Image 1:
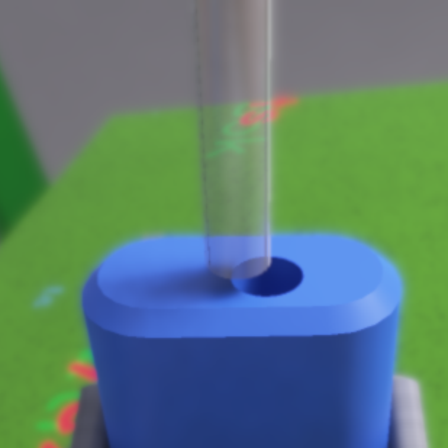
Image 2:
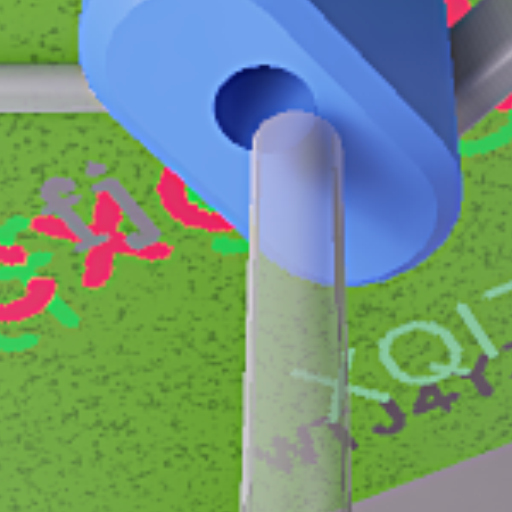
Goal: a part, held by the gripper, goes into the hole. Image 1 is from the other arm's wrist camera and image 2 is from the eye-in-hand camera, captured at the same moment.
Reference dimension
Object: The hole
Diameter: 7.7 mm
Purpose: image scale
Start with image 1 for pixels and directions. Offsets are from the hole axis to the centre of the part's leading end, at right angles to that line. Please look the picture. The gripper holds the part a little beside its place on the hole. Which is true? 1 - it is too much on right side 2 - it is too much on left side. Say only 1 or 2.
2
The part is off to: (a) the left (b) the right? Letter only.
a
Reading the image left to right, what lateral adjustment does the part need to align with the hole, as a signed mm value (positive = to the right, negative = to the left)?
+3.0 mm
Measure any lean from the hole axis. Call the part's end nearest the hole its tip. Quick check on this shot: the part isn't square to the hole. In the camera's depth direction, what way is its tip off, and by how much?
Away from the camera, 2°
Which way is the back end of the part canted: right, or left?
It's canted right.
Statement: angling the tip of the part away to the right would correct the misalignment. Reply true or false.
true
